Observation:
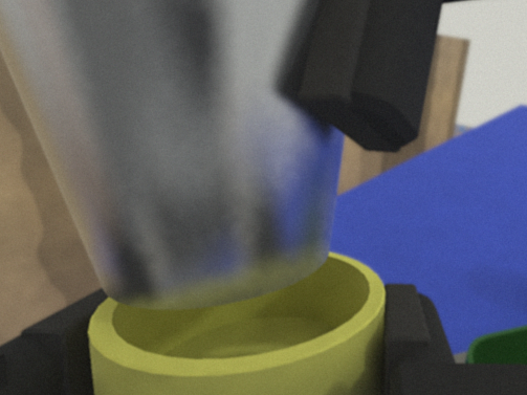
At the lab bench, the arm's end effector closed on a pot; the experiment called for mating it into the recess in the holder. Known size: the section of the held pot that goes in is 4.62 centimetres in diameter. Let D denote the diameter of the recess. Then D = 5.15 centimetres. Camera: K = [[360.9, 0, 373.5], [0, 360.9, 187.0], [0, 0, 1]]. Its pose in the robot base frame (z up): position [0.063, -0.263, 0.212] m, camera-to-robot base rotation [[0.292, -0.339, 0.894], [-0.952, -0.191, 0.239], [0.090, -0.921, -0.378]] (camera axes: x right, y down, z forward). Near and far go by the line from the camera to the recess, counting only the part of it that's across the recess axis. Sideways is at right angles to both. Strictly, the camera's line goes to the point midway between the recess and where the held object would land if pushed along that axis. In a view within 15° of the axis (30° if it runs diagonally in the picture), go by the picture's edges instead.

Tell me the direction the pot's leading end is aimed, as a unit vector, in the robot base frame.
[-0.15, -0.16, -0.98]

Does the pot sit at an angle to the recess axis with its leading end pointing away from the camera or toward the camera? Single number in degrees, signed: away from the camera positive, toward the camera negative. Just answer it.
2

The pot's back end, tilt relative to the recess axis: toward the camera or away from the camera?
Toward

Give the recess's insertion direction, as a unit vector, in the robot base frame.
[-0.21, -0.13, -0.97]

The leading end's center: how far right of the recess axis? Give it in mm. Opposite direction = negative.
-5

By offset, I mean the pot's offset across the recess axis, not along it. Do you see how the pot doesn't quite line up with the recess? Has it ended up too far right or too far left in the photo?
It's ended up too far left.

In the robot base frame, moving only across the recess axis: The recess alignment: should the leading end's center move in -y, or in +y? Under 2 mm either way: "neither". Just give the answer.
-y

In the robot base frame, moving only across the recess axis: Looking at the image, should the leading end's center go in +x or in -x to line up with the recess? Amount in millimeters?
1 mm -x

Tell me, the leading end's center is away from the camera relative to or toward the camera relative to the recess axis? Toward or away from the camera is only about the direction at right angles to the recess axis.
Away

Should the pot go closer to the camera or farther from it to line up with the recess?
Closer

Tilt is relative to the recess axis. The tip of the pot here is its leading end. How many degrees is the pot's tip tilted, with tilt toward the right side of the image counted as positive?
3°

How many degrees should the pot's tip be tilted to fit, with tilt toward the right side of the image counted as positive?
-3°

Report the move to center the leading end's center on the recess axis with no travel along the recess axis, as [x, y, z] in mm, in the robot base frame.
[-1.1, -7.6, 1.3]
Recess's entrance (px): (254, 287)
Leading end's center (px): (227, 256)
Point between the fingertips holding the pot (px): (212, 125)
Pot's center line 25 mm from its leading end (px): (216, 147)
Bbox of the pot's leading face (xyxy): [103, 226, 328, 309]
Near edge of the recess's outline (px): (262, 353)
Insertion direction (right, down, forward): [-0.02, 0.99, 0.15]
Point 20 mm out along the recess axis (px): (251, 198)
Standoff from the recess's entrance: 6 mm
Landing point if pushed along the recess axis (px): (228, 280)
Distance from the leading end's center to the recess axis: 8 mm
